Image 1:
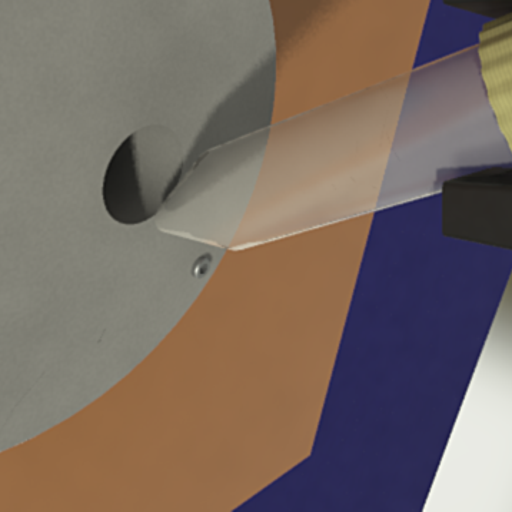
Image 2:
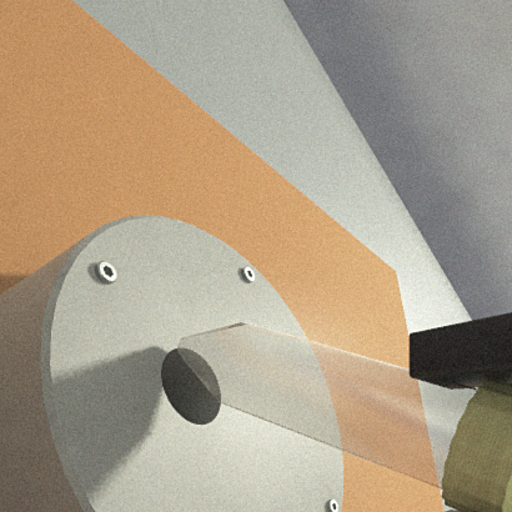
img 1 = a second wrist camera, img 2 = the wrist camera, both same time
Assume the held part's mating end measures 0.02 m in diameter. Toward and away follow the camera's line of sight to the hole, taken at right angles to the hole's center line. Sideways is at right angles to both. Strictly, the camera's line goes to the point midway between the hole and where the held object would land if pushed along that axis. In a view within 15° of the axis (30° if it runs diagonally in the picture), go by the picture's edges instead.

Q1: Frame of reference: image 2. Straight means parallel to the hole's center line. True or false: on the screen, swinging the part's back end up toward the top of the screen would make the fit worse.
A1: False

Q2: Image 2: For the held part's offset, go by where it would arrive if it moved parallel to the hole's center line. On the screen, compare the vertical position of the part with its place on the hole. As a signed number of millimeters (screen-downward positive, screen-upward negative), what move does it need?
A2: +10 mm

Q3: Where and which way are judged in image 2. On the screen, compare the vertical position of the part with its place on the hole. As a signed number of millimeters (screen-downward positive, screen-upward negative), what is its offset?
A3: -10 mm
